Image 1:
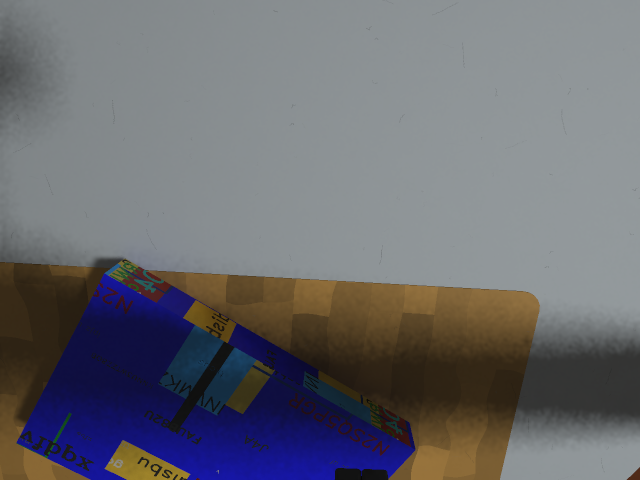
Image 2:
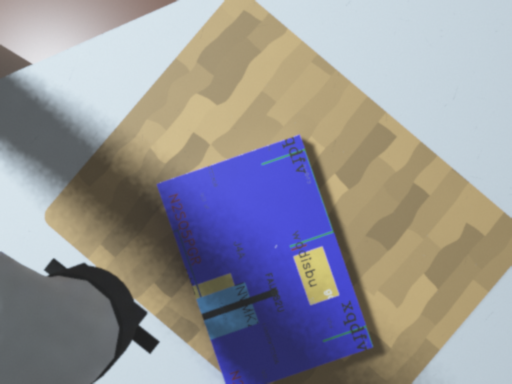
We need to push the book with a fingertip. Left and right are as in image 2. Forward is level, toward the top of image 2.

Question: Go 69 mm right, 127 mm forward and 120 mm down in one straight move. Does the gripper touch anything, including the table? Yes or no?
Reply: Yes
